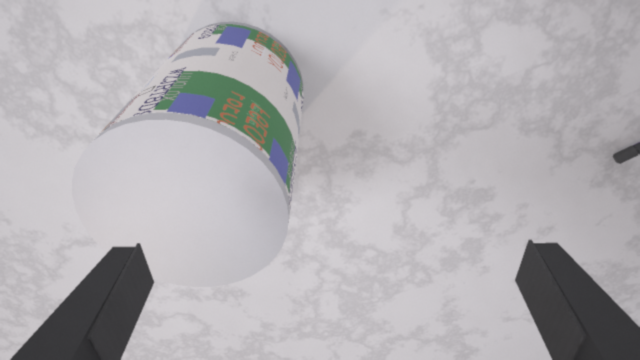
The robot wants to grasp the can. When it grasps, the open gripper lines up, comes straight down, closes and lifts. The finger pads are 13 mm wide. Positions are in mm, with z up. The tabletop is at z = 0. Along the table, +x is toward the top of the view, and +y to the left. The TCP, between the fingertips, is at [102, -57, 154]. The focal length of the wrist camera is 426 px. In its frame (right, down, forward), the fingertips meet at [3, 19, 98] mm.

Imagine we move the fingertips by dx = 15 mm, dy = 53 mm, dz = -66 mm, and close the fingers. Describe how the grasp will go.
It slips out as the fingers close.

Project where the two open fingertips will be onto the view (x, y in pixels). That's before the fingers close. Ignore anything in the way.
[51, 89] and [301, 84]

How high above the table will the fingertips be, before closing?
88 mm
